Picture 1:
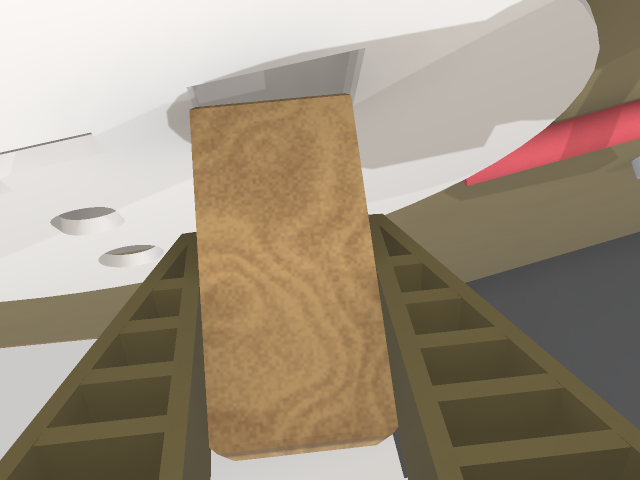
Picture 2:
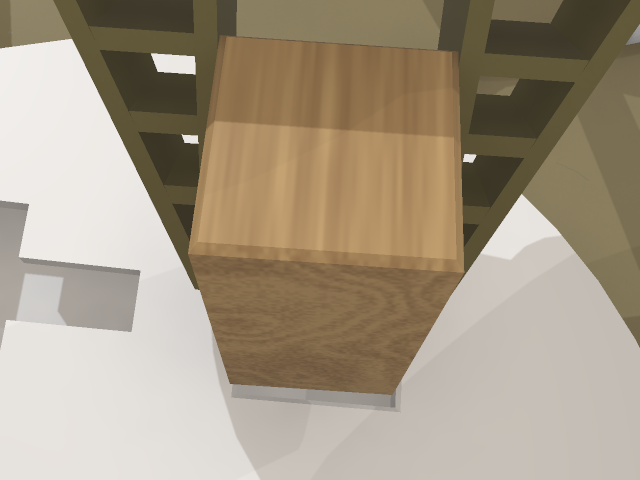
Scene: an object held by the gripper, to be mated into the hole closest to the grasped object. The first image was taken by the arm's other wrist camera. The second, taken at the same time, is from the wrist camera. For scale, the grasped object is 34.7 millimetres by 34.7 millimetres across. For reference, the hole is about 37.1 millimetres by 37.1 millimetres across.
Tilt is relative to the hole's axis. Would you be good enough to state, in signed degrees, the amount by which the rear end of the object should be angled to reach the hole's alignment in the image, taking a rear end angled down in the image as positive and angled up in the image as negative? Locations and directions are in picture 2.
+9°

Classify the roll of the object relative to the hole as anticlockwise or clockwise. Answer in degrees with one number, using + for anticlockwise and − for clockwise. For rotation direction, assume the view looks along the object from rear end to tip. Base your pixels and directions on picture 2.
0

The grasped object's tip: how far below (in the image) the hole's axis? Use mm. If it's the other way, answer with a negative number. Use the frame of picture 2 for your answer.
-0.1

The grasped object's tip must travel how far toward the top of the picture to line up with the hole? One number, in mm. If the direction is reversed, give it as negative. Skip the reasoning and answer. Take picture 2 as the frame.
-0.1

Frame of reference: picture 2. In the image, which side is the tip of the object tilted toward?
Right
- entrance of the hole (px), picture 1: (278, 102)
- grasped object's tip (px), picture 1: (273, 134)
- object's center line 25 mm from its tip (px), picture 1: (283, 233)
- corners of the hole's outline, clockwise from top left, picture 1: (191, 88), (360, 50), (347, 114), (210, 145)
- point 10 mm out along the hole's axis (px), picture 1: (288, 141)
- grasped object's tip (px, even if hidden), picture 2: (315, 313)
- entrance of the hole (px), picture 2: (323, 320)
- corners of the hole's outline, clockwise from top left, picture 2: (252, 235), (402, 253), (396, 407), (236, 393)
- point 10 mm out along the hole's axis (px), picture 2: (330, 312)
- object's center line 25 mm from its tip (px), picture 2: (320, 272)
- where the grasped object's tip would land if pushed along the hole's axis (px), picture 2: (310, 319)
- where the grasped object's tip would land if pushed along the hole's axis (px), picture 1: (266, 105)

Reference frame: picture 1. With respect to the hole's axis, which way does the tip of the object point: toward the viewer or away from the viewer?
away

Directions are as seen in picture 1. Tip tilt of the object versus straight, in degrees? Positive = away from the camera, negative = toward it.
+9°
